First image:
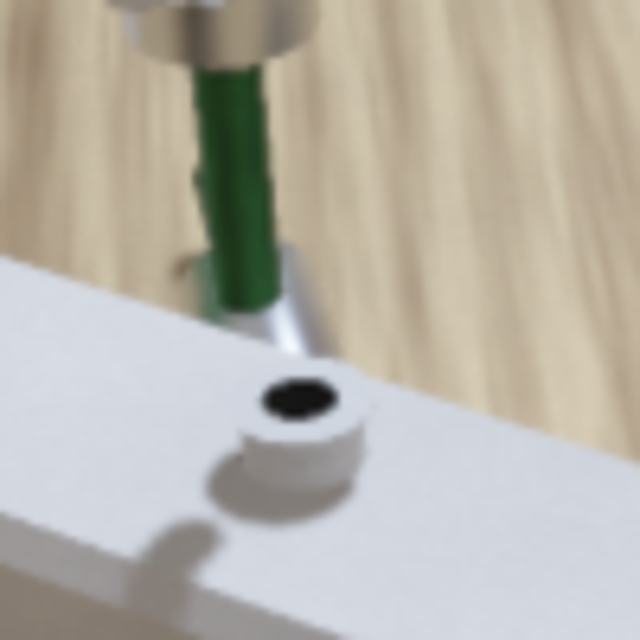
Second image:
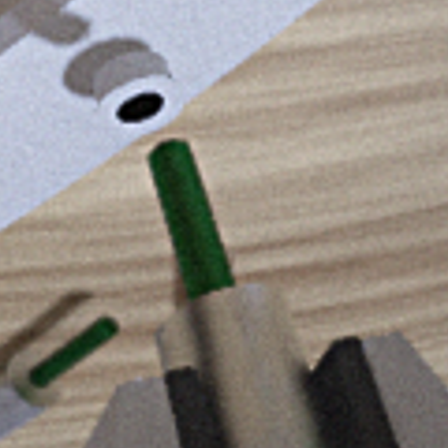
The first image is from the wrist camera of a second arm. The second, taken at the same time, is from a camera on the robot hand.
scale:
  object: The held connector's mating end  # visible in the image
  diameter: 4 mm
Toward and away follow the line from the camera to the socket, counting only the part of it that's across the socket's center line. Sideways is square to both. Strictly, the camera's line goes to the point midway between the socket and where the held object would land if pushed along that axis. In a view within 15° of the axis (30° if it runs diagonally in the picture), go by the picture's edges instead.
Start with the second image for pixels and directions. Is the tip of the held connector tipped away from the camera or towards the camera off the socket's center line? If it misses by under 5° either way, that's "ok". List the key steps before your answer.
Tip at (167,148)
20 mm back along its center line: (226,341)
If it were straight, that would be at (230,340)
The difference has a component of 0.6 px towards the camera
At about 5.04 px/mm, that's 0.6 / 5.04 = 0.1 mm
Its rear end leans asin(0.1 / 20) = 0° that way
So: ok

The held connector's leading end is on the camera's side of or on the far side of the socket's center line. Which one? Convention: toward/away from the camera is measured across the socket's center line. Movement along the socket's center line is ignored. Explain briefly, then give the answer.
The second image: tip at (167,148), socket at (140,107)
The first image: tip at (248,302), socket at (300,399)
Let g be the gap along the axis, d the offset away from the second image's camera, and s the offset to the right in the second image
s ≈ 1.1 mm
In the second image it looks 4.3 mm out along the axis: 0.81 g + 0.58 d = 4.3
In the first image it looks -2.4 mm across the axis (right is positive): 0.89 d - 0.45 s = -2.4
Solving: g = 6.8 mm, d = -2.1 mm
So: camera's side
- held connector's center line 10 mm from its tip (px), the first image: (234,149)
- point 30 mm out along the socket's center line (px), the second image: (229,388)
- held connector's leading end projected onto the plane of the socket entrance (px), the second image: (147,90)
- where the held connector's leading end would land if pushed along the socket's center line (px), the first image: (258,403)
